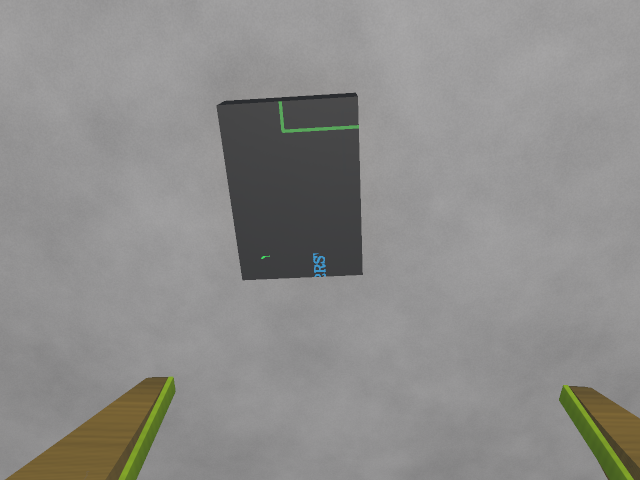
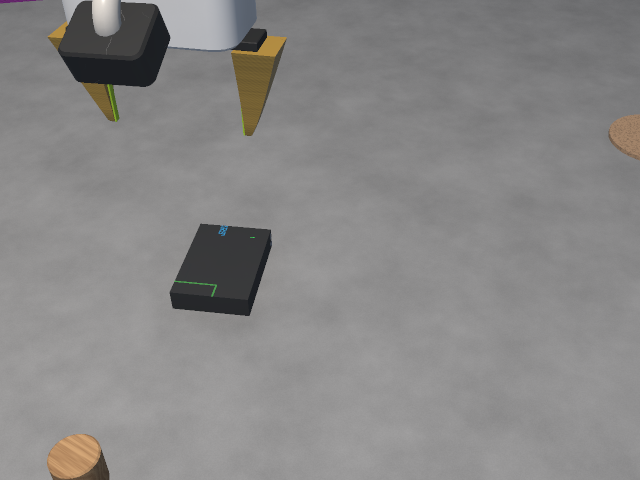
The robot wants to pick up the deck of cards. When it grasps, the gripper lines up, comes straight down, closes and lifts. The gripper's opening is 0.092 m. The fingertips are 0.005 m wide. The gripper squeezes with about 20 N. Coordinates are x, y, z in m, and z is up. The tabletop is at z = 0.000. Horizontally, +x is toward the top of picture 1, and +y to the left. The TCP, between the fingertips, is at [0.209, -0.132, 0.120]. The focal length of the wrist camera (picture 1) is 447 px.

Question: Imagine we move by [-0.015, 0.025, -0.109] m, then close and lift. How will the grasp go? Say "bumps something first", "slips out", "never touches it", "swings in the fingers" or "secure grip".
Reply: secure grip

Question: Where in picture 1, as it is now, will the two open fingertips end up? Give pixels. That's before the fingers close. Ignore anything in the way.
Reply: [199, 249] and [392, 252]

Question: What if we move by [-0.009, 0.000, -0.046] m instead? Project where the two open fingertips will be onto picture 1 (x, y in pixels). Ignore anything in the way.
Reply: [221, 310] and [491, 316]

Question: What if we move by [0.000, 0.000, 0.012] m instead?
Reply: [156, 423] and [587, 433]

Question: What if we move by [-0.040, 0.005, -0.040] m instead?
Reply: [211, 394] and [470, 400]

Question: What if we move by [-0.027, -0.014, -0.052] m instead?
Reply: [266, 343] and [515, 348]

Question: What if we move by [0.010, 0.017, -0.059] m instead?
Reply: [176, 245] and [436, 249]

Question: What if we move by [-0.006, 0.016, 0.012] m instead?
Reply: [90, 442] and [508, 452]
